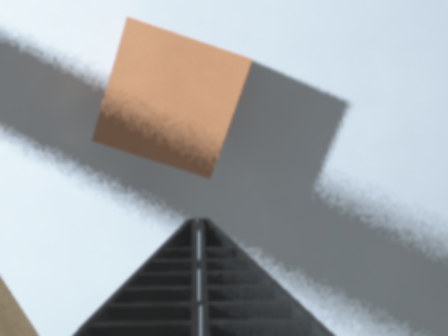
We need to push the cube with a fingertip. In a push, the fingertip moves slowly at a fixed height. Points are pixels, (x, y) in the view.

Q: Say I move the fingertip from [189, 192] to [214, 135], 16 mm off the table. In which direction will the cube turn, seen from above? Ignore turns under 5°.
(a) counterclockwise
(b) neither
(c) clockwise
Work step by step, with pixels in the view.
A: In the view, it goes mostly up.
The center of mass is at [172, 94].
The push's line passes right of the center of mass.
Pushing up, right of the center of mass, turns it counterclockwise.
Answer: a
